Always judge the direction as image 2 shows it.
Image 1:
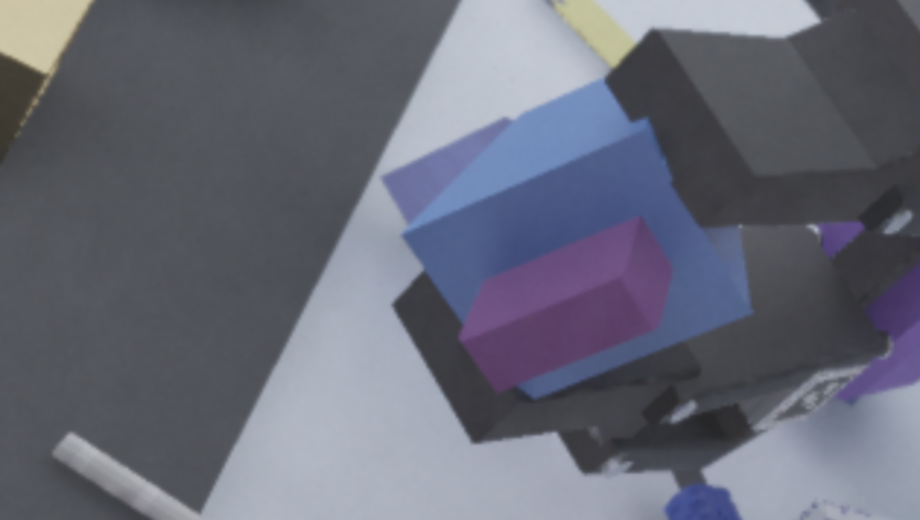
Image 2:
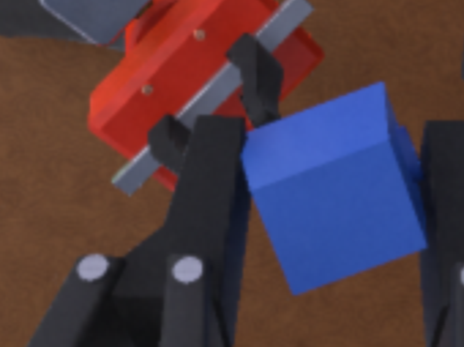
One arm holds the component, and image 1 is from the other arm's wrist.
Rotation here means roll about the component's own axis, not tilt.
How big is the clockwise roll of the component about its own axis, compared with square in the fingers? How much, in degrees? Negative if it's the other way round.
-22

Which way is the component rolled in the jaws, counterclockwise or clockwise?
counterclockwise

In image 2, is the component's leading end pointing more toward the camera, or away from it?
away
